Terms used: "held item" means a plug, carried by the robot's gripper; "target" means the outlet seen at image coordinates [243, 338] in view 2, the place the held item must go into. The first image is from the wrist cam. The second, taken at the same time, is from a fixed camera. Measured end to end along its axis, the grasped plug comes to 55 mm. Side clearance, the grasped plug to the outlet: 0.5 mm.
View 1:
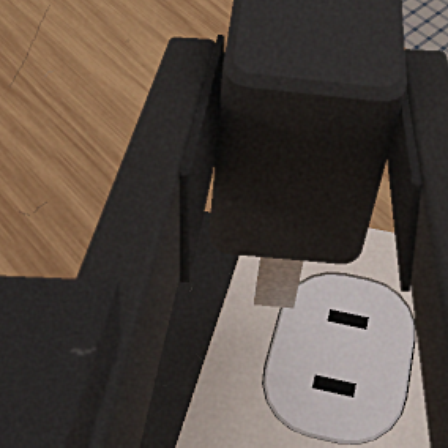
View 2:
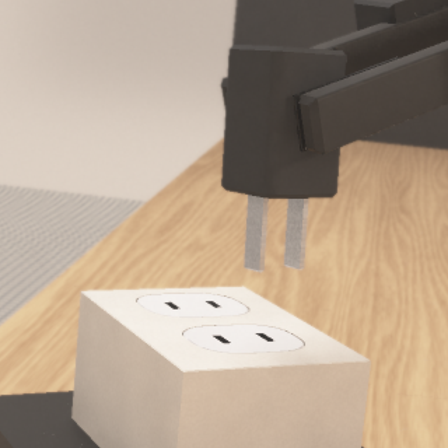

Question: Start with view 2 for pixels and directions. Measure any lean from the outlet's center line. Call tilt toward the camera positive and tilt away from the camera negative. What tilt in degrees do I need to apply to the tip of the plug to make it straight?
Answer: -4°
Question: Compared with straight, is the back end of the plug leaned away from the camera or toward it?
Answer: Away from the camera
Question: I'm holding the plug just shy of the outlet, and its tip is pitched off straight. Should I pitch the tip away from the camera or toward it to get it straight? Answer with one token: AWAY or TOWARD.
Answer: AWAY
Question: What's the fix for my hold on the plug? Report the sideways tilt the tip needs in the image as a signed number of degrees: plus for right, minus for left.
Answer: -2°
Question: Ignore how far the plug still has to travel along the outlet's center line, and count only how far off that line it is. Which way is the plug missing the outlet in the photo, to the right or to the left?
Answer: It's missing it to the right.
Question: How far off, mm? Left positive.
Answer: -6 mm
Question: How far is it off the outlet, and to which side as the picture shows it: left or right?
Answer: 6 mm to the right
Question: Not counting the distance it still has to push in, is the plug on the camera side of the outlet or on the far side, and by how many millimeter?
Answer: On the camera side, 10 mm.
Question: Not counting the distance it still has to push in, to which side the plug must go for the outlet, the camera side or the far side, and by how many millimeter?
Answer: To the far side, 10 mm.
